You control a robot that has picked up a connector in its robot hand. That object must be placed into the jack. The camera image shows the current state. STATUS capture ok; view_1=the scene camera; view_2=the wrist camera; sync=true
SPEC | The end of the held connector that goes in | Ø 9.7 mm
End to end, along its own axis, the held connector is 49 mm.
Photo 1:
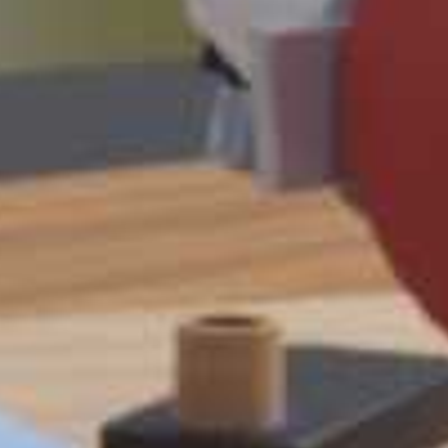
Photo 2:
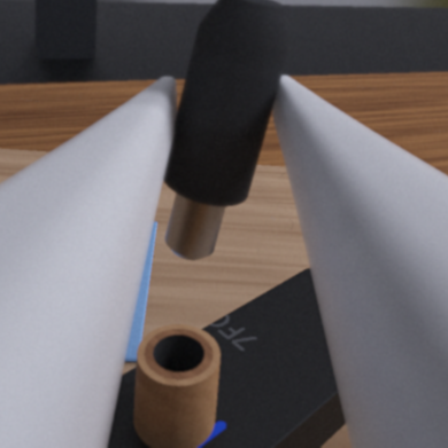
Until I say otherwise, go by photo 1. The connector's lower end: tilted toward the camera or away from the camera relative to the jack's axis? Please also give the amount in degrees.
toward, 4°

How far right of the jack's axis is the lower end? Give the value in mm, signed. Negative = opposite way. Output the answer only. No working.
1

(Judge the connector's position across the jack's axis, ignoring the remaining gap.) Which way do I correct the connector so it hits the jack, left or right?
left

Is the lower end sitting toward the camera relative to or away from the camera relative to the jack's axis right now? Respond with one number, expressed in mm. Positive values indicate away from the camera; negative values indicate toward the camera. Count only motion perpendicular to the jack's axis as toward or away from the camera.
0

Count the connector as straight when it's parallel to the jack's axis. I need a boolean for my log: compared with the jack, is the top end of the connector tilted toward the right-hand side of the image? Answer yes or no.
yes
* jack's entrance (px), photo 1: (229, 321)
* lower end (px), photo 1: (236, 170)
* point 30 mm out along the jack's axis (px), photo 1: (234, 124)
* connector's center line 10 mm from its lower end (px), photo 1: (248, 105)
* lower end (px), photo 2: (187, 249)
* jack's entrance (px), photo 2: (178, 352)
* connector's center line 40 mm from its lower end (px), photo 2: (240, 49)
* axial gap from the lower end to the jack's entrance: 23 mm
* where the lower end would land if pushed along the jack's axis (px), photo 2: (180, 355)
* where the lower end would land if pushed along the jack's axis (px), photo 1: (233, 322)
